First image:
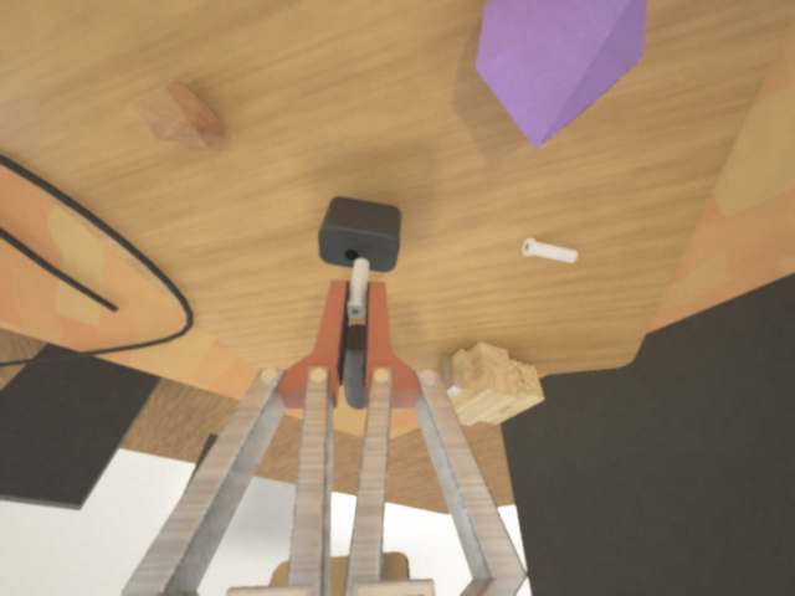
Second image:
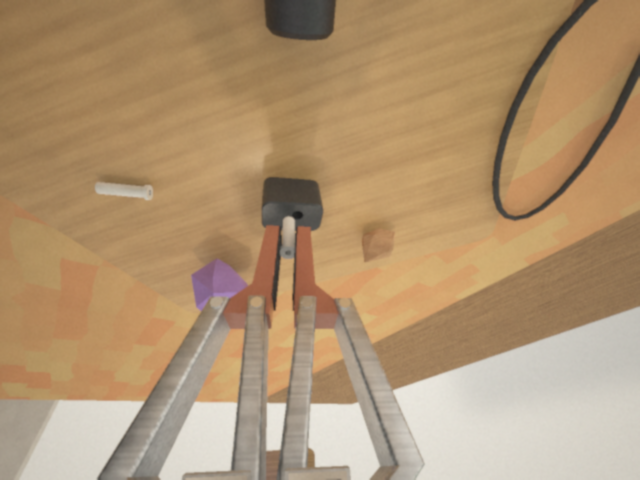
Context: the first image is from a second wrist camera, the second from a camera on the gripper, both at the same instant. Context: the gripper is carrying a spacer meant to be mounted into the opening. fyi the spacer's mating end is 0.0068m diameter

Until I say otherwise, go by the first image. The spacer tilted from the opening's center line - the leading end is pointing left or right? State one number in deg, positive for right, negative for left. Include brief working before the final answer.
Leading end at (362, 263)
20 mm back along its center line: (357, 297)
If it were straight, that would be at (356, 294)
The difference has a component of 2.1 px right
At about 2.38 px/mm, that's 2.1 / 2.38 = 0.9 mm
Its back end leans asin(0.9 / 20) = 3° that way, so its leading end points left
Answer: -3
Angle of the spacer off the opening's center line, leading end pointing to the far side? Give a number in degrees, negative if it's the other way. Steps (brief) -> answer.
Leading end at (362, 263)
20 mm back along its center line: (357, 297)
If it were straight, that would be at (356, 294)
The difference has a component of 3.2 px to the far side
At about 1.6 px/mm, that's 3.2 / 1.6 = 2.0 mm
Its back end leans asin(2.0 / 20) = 6° that way, so its leading end points to the near side
Answer: -6
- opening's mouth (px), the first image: (351, 255)
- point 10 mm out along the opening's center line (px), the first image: (348, 268)
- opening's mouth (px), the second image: (297, 215)
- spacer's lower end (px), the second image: (288, 221)
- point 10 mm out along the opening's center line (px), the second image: (298, 226)
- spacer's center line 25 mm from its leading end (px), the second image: (288, 249)
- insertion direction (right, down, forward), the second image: [-0.11, -0.73, 0.67]
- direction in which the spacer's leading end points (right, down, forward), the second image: [-0.09, -0.66, 0.75]
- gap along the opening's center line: 5.4 mm
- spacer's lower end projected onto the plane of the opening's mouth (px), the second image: (288, 215)
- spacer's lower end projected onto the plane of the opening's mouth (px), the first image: (363, 256)
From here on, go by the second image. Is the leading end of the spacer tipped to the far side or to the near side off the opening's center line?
far side
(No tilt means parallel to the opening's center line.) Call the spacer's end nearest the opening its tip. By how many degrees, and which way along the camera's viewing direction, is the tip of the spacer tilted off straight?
6° away from the camera
